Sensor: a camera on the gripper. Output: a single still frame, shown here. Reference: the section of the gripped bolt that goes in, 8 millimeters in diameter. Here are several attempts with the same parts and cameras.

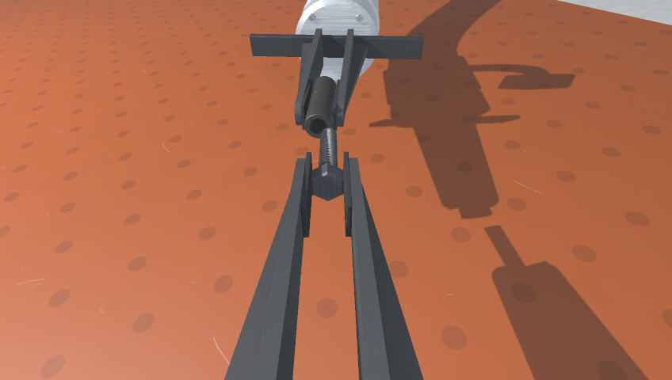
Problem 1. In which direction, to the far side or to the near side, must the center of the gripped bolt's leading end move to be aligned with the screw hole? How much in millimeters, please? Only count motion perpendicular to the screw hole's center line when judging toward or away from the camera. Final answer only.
far side, 2.1 mm
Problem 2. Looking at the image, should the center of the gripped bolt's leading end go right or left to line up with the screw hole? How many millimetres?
left, 5.4 mm
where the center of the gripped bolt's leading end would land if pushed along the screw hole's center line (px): (329, 124)

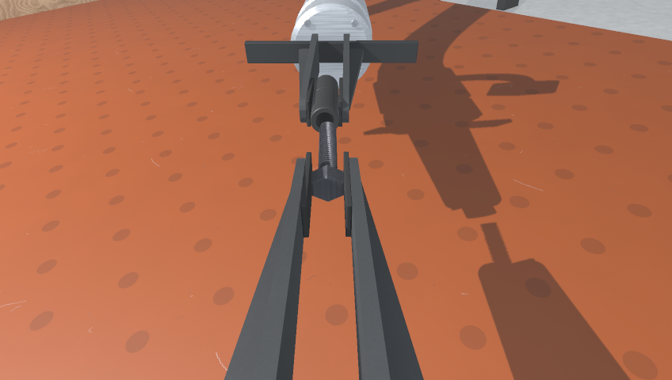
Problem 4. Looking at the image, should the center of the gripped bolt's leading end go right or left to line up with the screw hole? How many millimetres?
left, 1.5 mm
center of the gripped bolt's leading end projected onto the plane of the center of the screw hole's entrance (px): (328, 121)

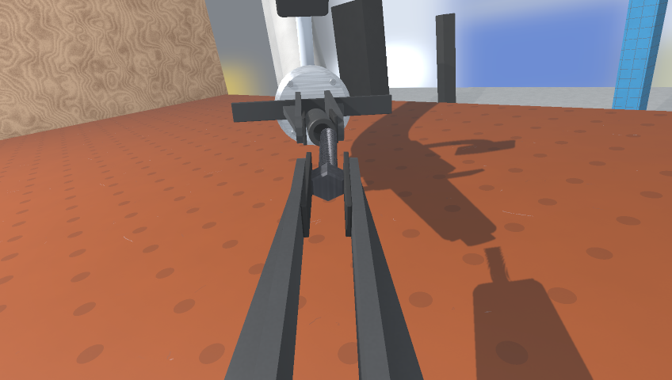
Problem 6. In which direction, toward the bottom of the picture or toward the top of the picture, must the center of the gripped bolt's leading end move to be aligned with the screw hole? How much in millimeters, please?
down, 0.1 mm
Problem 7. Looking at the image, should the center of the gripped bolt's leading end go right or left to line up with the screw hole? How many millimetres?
left, 2.2 mm
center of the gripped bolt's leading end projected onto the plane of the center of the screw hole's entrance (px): (326, 132)

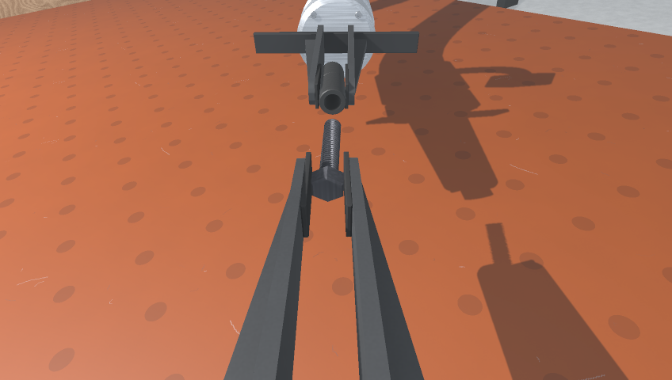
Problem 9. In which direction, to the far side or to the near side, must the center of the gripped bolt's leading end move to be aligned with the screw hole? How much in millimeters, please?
near side, 0.3 mm
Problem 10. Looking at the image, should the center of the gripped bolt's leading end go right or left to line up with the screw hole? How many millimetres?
0.0 mm
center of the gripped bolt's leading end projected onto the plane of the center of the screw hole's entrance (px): (332, 103)

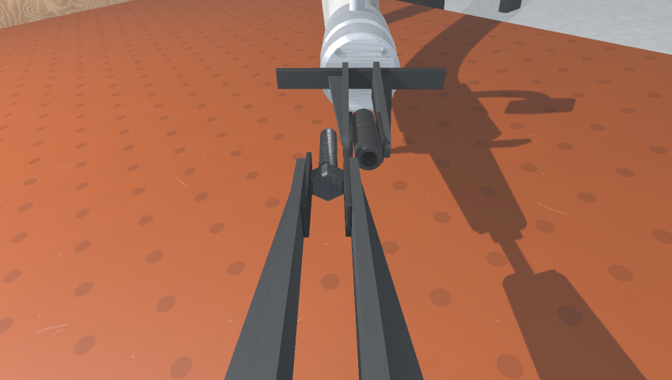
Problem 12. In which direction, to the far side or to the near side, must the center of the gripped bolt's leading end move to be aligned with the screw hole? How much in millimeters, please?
far side, 16.2 mm
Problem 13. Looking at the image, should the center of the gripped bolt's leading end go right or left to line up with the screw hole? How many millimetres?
right, 18.8 mm
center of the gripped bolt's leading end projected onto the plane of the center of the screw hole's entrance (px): (328, 133)

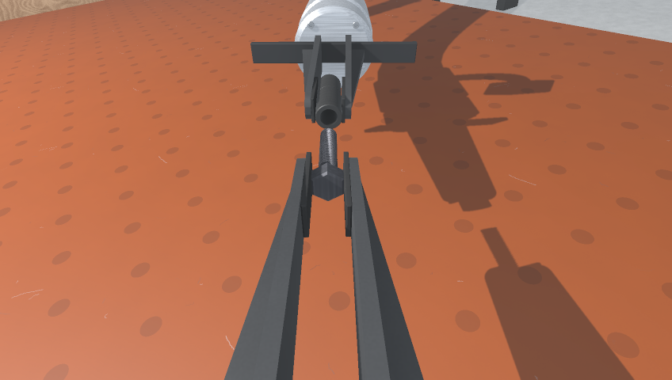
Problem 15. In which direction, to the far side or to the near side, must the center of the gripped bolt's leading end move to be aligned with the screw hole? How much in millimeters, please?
0.0 mm
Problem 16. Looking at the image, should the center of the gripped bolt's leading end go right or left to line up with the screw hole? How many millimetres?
0.0 mm
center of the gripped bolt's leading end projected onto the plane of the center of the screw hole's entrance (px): (328, 117)

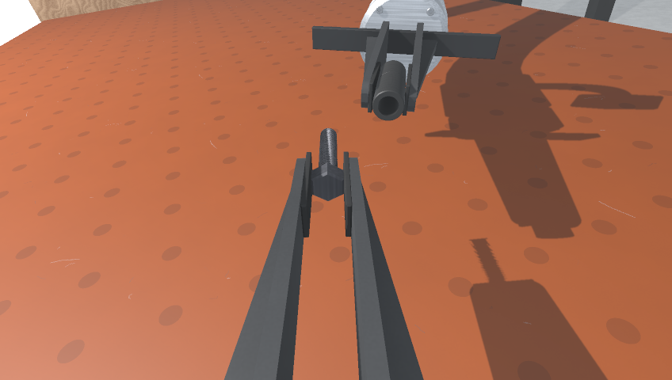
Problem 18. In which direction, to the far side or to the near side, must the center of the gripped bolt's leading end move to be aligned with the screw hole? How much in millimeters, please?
near side, 21.7 mm
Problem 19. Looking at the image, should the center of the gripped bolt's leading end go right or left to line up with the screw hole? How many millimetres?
right, 22.5 mm
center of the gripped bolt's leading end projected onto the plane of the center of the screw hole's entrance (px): (328, 134)
